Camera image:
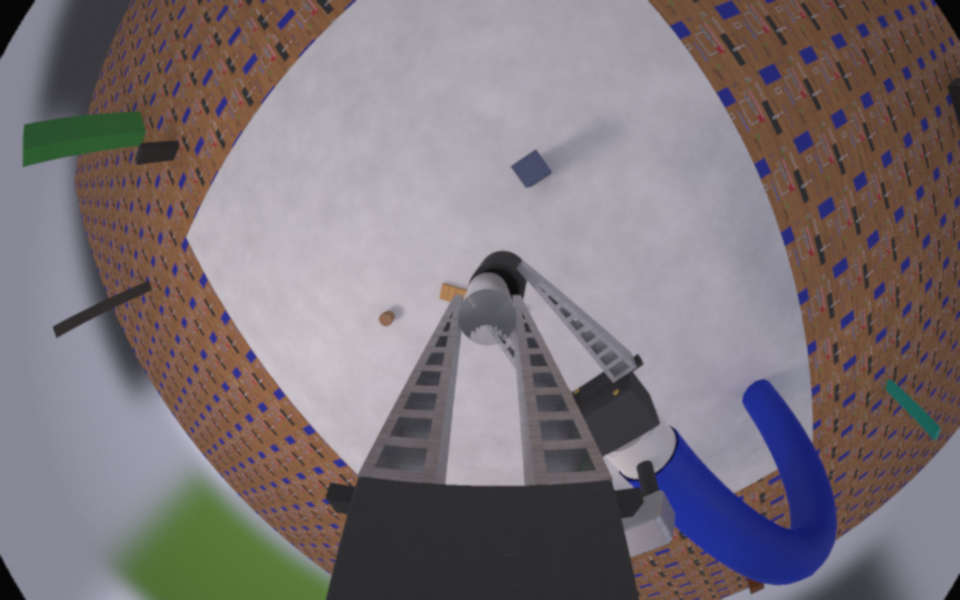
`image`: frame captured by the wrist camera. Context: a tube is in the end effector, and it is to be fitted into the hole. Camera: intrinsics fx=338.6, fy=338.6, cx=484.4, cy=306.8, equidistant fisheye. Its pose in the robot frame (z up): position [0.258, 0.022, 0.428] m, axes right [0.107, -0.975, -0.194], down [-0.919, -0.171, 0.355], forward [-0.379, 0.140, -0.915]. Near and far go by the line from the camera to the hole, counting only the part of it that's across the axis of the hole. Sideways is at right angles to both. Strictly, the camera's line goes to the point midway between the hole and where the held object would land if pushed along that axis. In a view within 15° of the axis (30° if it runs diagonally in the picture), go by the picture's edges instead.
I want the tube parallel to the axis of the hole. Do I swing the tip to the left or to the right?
Right

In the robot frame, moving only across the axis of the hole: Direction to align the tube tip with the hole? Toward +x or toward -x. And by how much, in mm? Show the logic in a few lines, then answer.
Move to the right ≈ 4.5 mm, along [-0.30, -0.96, -0.02]
Move further from the camera ≈ -1.9 mm, along [-0.96, 0.30, -0.01]
x: 4.5 × -0.3 + -1.9 × -0.96 = 0.5 mm
Answer: +x, 0.5 mm

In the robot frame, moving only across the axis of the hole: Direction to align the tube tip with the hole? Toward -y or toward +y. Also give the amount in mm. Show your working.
Move to the right ≈ 4.5 mm, along [-0.30, -0.96, -0.02]
Move further from the camera ≈ -1.9 mm, along [-0.96, 0.30, -0.01]
y: 4.5 × -0.96 + -1.9 × 0.3 = -4.9 mm
Answer: -y, 4.9 mm

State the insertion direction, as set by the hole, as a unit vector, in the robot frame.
[0.02, 0.02, -1.00]

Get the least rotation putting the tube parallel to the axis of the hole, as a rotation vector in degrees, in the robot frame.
[-8, -12, 0]

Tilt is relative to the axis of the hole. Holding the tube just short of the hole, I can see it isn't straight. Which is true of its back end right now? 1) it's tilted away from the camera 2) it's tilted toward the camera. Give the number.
2

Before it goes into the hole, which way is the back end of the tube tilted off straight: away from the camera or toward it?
The back end is tilted 14° toward the camera.

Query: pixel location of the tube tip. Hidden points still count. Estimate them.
(487, 292)

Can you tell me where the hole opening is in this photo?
(496, 291)

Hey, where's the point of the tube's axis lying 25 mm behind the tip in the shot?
(487, 299)

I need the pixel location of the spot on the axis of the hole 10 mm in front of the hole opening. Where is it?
(493, 296)

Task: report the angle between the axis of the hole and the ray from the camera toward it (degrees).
21°

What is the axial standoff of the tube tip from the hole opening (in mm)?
3.0 mm

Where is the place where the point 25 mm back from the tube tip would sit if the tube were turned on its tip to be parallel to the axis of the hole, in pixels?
(480, 306)

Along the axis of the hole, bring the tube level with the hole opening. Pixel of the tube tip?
(488, 290)
